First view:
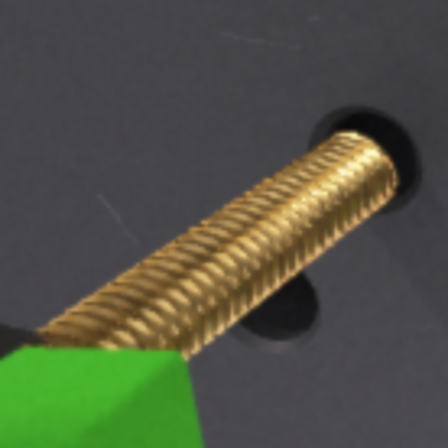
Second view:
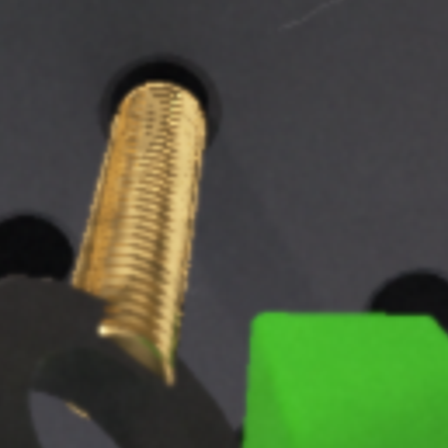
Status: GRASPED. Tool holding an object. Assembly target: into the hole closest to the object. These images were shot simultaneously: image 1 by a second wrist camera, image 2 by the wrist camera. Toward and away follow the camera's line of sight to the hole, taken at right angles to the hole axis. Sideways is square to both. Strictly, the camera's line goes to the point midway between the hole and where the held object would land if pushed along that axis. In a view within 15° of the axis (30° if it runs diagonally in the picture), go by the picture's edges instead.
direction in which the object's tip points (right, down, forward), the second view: [0.17, -0.44, 0.88]
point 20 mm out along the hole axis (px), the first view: [185, 266]
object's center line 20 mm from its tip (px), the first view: [141, 327]

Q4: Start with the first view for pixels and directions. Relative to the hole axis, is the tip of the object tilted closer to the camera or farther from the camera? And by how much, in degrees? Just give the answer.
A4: closer, 12°
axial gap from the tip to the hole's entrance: 1 mm

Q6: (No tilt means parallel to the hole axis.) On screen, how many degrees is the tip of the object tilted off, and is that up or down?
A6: 4°, up

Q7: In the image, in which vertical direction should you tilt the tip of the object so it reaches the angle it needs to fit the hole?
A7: Down
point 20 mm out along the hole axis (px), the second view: [187, 226]
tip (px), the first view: [360, 168]
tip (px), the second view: [161, 120]
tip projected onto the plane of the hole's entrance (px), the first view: [365, 165]
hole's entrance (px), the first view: [365, 161]

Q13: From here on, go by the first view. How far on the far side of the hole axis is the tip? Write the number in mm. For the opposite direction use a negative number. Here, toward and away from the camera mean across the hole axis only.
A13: 0
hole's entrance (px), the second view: [160, 113]
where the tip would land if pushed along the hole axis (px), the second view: [160, 117]
